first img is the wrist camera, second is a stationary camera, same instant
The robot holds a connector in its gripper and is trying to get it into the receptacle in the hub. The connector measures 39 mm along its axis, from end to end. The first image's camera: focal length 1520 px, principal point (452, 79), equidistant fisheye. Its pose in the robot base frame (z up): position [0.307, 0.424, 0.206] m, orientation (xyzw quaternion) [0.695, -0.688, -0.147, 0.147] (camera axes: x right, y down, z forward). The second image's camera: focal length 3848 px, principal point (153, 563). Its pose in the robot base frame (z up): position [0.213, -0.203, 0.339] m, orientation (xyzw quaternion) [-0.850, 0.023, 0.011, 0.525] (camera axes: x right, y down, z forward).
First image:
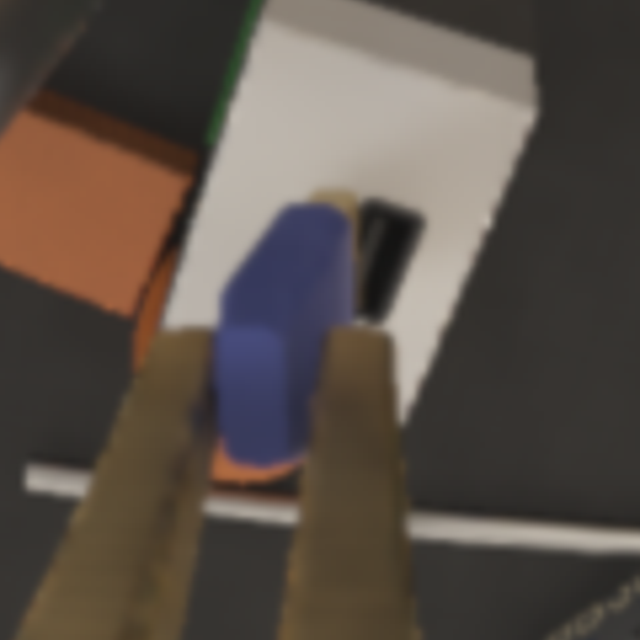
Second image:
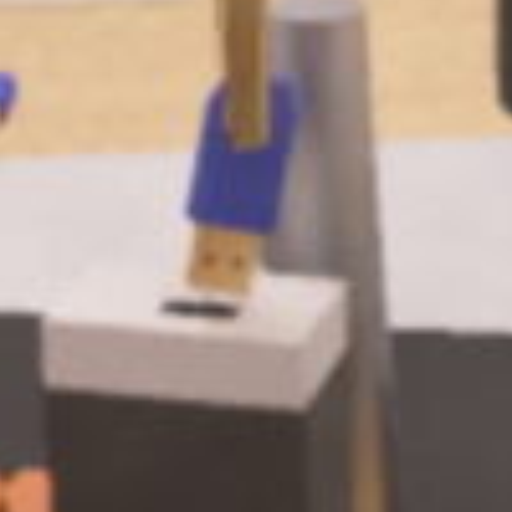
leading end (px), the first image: (336, 247)
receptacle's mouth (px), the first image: (373, 263)
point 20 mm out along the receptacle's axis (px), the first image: (363, 375)
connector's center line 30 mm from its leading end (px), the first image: (276, 355)
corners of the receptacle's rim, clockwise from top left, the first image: (369, 205), (416, 220), (377, 318), (332, 304)
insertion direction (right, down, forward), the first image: [0.00, -0.41, 0.91]
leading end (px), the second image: (216, 288)
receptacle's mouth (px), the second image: (199, 309)
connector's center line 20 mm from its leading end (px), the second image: (237, 181)
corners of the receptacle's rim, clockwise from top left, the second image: (170, 301), (237, 307), (229, 318), (161, 312)
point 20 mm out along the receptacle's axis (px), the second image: (195, 204)
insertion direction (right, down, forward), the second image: [0.04, 0.89, 0.45]
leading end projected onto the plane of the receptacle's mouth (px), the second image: (216, 301)
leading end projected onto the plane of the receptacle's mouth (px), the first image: (338, 235)

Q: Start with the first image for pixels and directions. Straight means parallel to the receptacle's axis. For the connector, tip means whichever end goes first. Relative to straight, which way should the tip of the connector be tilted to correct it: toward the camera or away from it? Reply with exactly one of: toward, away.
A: toward

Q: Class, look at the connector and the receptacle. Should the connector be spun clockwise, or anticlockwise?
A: clockwise

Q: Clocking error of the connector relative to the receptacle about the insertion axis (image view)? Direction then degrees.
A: CCW 21 deg

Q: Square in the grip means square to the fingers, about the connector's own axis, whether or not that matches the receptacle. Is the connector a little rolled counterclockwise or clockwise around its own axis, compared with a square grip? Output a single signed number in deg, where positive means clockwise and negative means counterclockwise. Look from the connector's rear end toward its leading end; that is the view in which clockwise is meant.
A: 1

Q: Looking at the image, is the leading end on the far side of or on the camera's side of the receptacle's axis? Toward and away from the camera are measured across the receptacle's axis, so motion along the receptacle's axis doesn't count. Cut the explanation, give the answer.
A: camera's side

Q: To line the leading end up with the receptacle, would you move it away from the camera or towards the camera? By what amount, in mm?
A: away, 2.8 mm

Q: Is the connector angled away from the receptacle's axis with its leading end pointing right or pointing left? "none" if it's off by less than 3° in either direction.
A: right

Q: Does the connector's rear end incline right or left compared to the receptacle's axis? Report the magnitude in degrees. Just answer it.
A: left, 7°

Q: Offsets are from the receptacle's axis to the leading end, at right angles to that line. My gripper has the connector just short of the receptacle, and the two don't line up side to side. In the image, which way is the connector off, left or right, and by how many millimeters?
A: Left, 3.9 mm
